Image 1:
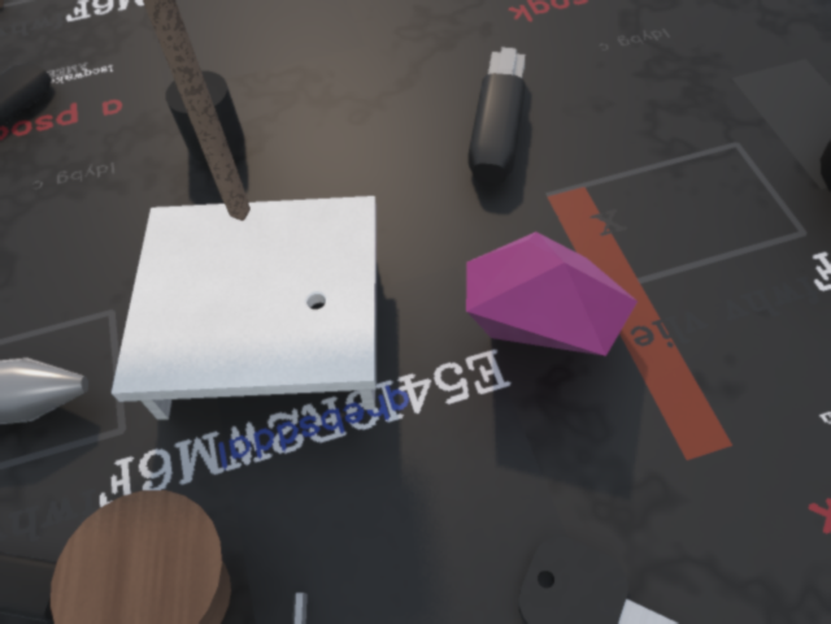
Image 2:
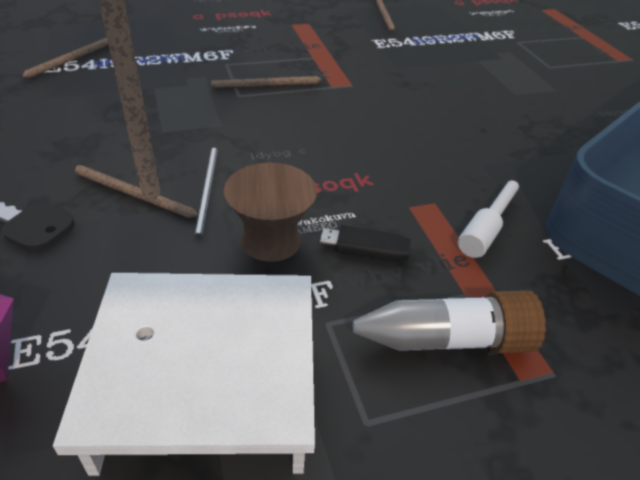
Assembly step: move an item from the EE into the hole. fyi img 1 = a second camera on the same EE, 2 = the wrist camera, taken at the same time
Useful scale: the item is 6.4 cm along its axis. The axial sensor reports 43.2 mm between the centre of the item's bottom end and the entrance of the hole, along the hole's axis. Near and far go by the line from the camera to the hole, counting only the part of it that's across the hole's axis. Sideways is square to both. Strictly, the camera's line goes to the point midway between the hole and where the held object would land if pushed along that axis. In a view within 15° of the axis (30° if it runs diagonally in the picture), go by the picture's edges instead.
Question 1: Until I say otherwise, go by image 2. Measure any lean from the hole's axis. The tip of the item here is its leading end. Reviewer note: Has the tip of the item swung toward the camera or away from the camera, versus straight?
The tip has swung 2° away from the camera.
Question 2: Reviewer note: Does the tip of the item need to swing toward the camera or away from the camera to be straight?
The tip needs to swing 2° toward the camera.
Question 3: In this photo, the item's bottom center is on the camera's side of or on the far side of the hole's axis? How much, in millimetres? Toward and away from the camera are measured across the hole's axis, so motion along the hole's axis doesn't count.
far side, 4.9 mm
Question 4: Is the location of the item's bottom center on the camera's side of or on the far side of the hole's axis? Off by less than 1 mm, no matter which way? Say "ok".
far side
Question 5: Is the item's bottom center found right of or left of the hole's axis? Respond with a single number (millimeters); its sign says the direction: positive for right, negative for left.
+9.4
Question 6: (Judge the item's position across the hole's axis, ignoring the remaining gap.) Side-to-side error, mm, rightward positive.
9.4 mm
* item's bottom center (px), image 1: (242, 219)
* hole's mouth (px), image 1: (316, 300)
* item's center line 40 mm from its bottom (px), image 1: (177, 47)
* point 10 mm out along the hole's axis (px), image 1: (309, 278)
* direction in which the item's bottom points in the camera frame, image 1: [0.04, 0.56, 0.83]
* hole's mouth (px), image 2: (144, 332)
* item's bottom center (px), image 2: (152, 200)
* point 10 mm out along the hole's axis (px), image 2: (138, 310)
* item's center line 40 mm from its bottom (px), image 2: (121, 47)
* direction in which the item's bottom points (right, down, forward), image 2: [-0.07, 0.70, 0.71]
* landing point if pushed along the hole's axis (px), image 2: (174, 312)
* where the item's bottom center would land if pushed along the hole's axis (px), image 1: (286, 328)
